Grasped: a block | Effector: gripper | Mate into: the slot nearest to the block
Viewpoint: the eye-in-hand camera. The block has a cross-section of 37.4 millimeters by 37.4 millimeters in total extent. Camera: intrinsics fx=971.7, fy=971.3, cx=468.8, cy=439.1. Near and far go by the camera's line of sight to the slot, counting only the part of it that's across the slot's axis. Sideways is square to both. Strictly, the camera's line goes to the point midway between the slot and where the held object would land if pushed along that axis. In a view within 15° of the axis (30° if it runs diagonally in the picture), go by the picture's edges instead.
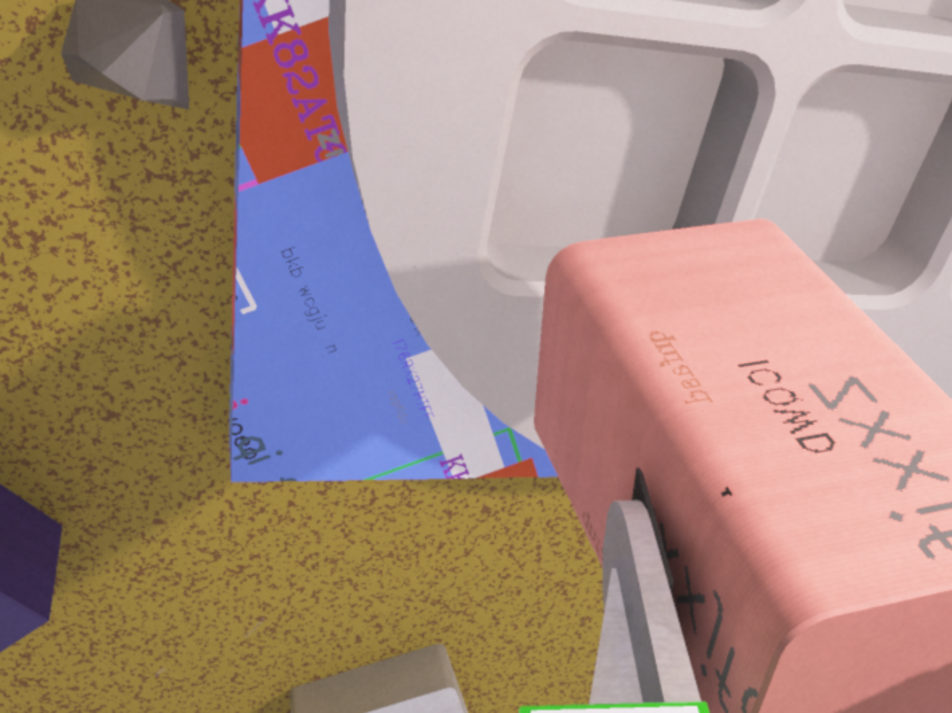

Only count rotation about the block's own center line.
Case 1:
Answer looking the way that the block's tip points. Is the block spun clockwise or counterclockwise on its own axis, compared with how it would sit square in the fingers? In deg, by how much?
1 deg clockwise
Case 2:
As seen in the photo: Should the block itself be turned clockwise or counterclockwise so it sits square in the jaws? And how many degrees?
1 deg counterclockwise
